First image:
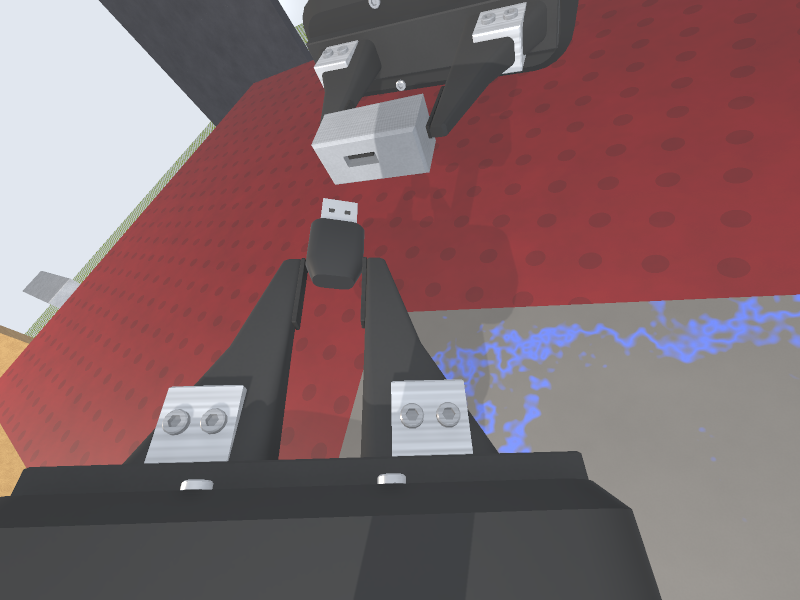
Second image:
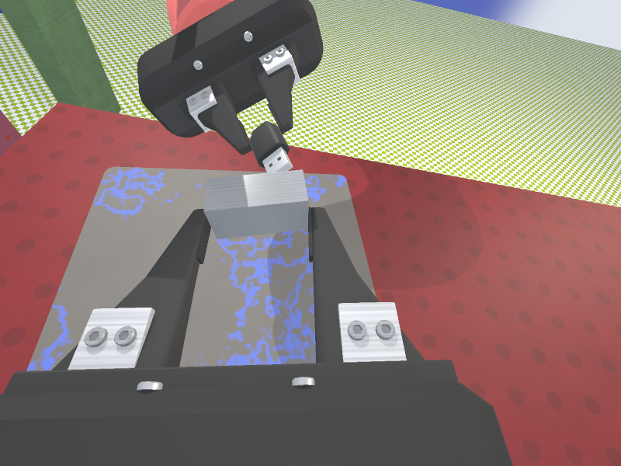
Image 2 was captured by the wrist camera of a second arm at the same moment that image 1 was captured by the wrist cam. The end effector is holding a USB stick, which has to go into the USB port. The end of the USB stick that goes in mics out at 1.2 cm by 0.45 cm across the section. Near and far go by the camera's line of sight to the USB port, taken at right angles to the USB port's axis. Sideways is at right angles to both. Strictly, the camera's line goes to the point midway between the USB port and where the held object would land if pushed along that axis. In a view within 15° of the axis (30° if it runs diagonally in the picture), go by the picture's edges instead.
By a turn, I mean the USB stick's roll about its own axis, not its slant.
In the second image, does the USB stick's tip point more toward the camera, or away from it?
Toward

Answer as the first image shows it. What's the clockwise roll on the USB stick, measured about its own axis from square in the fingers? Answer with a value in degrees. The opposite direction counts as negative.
12

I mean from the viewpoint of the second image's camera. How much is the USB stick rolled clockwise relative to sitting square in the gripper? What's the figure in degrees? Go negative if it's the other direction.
-12
